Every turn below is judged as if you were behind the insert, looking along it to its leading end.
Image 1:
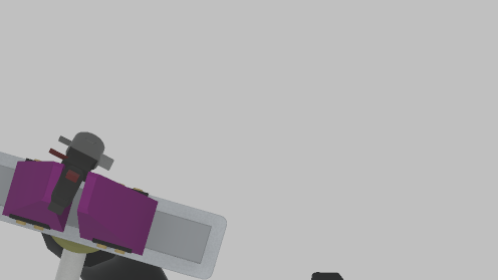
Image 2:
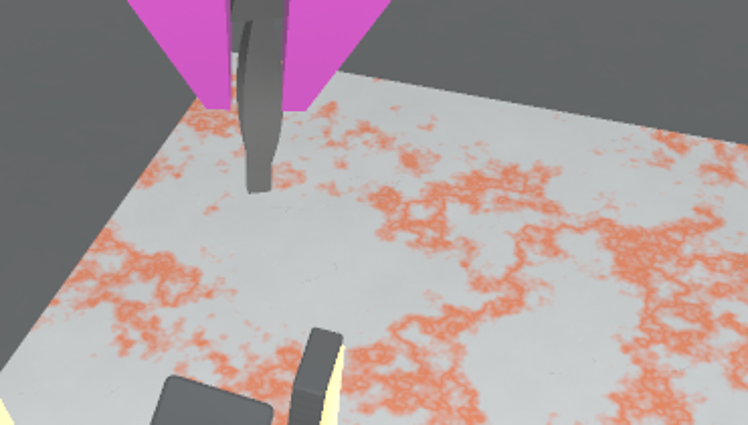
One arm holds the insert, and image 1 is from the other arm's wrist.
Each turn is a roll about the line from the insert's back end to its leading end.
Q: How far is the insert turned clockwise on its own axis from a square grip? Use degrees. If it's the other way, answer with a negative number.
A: -12
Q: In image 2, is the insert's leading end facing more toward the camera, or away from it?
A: Away
